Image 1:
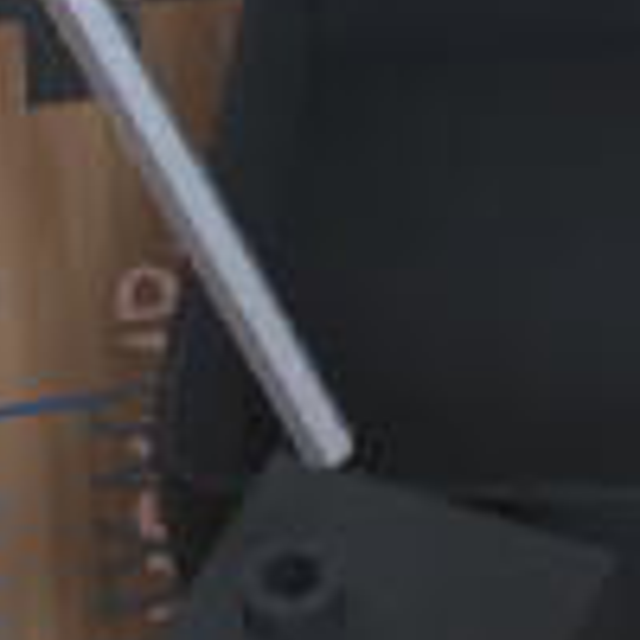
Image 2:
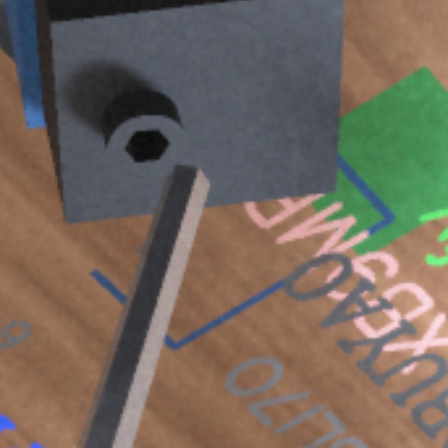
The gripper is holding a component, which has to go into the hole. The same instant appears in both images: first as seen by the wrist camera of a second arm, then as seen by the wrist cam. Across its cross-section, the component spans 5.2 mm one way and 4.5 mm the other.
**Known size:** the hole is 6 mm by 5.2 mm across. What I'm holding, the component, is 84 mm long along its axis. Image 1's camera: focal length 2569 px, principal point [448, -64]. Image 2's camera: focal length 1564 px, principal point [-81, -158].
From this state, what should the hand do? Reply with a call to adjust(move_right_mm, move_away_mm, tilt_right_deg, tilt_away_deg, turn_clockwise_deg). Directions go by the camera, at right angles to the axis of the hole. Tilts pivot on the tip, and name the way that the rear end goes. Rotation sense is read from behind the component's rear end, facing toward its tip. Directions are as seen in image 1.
adjust(-5.2, -3.1, 20, -14, 0)
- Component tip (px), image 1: [332, 453]
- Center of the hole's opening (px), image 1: [291, 574]
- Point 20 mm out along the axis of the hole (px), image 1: [272, 429]
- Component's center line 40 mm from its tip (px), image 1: [138, 108]
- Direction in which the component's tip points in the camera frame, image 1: [0.40, 0.83, 0.39]
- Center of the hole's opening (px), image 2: [147, 146]
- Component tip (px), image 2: [188, 178]
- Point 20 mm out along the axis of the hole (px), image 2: [179, 259]
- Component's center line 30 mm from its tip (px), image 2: [128, 369]
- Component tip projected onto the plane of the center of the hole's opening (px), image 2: [168, 111]
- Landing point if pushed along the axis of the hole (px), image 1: [342, 542]
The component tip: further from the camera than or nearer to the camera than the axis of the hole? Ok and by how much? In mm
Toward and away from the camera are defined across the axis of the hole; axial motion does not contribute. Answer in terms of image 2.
Nearer, 5 mm
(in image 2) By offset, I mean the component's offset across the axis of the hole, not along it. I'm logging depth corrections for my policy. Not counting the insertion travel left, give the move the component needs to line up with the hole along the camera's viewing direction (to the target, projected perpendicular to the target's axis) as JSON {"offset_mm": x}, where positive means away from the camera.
{"offset_mm": 5}
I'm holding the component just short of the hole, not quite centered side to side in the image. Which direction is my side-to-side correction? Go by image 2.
Leftward.
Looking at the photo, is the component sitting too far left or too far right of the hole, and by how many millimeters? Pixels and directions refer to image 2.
Too far right, 4 mm
